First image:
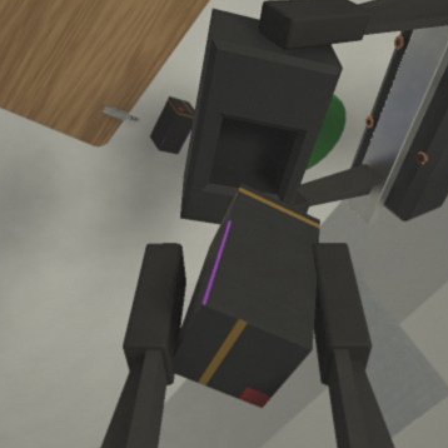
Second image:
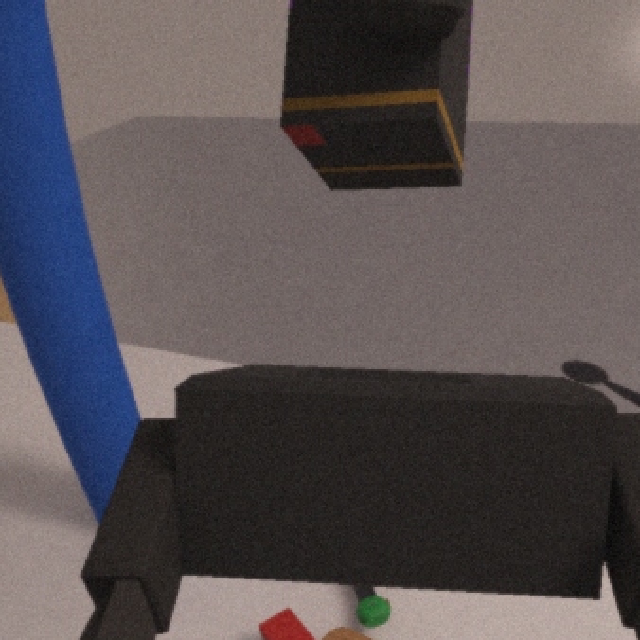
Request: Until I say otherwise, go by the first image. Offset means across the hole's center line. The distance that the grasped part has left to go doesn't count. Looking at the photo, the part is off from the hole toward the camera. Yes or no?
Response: No
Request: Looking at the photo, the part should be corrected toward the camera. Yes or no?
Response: Yes
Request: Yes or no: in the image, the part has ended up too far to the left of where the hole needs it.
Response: No
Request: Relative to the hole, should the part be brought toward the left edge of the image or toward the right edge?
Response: It should be brought toward the left edge.
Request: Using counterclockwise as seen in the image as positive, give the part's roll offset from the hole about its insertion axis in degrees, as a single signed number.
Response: -10.3
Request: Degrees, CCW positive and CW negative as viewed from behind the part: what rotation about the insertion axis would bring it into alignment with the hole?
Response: 10.3°
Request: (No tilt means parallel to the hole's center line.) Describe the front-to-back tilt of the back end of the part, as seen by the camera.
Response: Leaning toward the camera
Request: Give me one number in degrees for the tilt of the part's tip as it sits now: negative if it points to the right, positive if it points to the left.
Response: -10.9°
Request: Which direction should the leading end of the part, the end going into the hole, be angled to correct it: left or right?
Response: left
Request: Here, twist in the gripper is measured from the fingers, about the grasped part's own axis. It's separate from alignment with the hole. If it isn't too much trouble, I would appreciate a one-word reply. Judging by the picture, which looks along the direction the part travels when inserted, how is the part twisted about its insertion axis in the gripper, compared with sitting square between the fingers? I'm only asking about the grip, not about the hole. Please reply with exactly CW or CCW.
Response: CW
